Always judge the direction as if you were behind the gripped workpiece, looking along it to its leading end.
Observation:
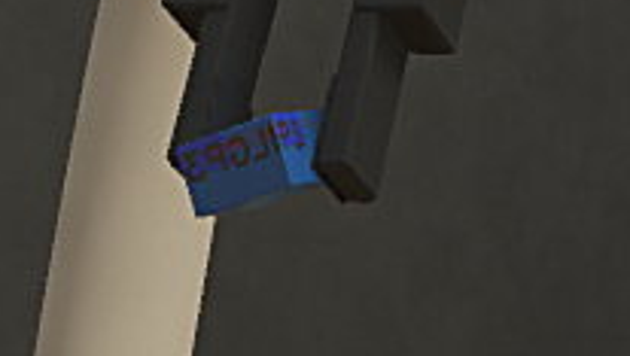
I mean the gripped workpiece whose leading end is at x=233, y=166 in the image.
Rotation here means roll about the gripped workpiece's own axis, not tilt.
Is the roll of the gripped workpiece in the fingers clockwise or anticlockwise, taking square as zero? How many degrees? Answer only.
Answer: 19° clockwise
